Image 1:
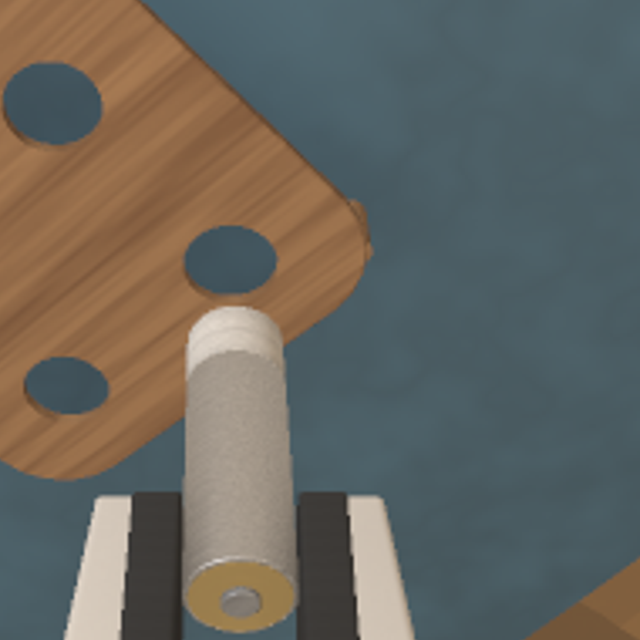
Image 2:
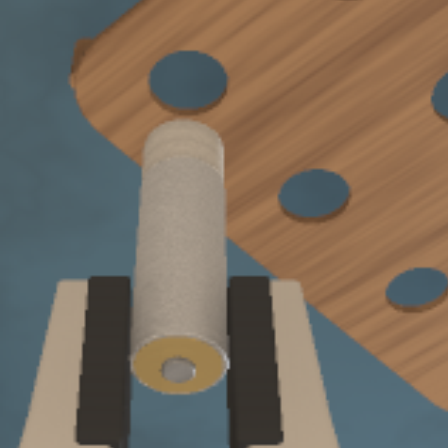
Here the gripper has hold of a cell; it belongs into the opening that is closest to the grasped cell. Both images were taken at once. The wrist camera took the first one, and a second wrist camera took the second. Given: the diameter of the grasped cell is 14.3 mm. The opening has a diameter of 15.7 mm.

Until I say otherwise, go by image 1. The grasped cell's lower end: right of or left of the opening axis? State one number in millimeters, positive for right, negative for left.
0.8
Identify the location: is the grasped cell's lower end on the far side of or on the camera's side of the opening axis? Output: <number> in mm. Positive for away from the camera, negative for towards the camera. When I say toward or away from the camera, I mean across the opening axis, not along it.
-0.2
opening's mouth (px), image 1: [230, 265]
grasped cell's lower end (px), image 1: [235, 342]
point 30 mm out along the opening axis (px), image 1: [229, 383]
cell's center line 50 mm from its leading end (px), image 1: [240, 598]
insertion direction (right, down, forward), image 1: [-0.01, -0.62, 0.79]
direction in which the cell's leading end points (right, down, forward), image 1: [-0.02, -0.61, 0.79]
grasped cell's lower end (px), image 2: [183, 150]
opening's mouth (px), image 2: [188, 83]
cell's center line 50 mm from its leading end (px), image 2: [178, 366]
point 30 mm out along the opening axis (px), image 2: [188, 182]
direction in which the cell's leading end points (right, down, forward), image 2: [0.01, -0.62, 0.78]
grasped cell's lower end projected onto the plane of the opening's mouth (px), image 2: [183, 84]
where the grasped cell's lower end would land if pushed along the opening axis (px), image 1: [235, 264]
